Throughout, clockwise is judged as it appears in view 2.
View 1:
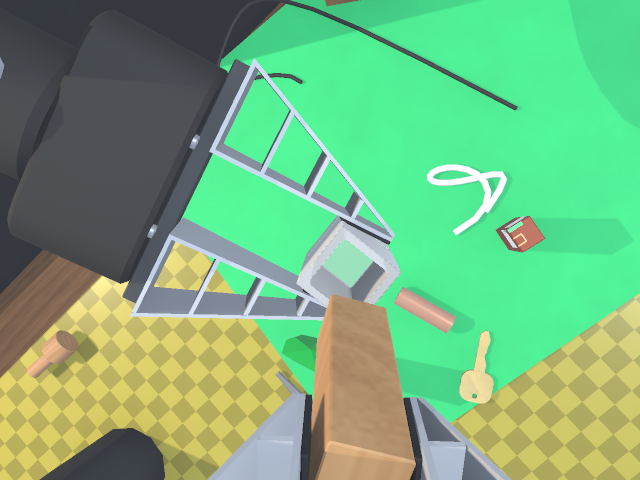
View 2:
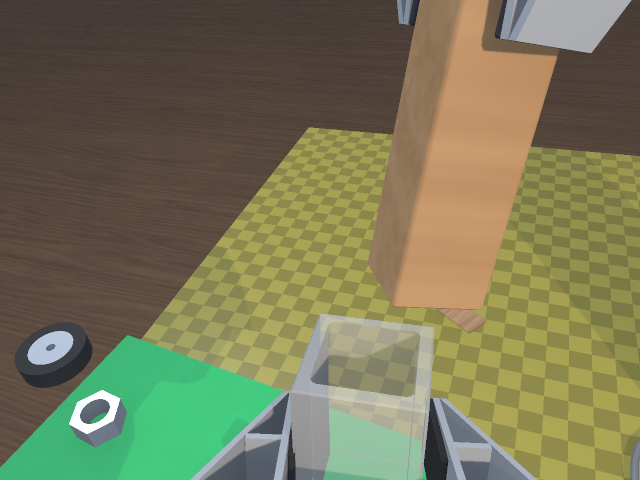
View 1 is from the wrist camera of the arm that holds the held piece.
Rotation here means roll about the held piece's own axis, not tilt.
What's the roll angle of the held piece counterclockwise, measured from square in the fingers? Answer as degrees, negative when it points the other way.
-14.0
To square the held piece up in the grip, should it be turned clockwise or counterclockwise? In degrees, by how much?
counterclockwise, 14.0°
